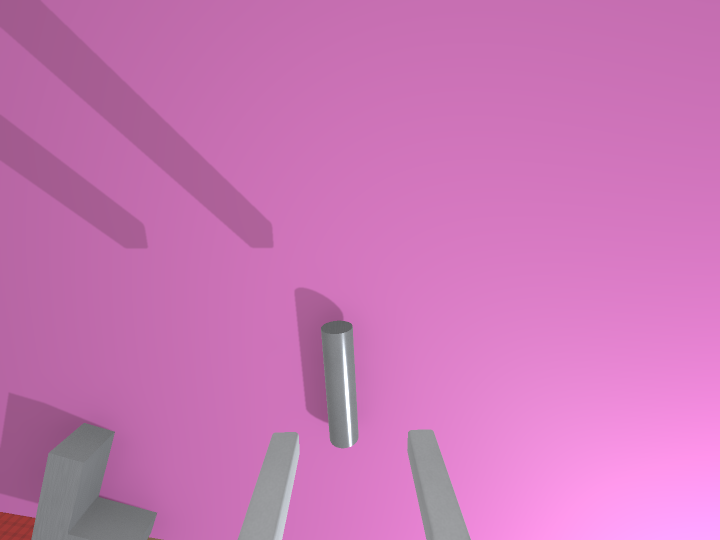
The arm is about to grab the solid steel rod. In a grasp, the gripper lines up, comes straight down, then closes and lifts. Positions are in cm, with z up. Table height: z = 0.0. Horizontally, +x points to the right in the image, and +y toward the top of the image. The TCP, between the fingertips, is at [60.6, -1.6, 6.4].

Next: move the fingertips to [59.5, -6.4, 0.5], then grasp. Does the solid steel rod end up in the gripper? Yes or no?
Yes
